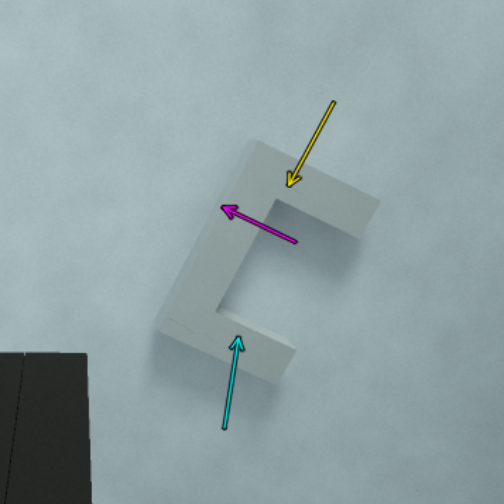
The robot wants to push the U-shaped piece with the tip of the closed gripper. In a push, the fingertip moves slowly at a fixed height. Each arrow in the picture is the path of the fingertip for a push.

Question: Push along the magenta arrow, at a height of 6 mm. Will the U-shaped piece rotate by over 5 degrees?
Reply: Yes
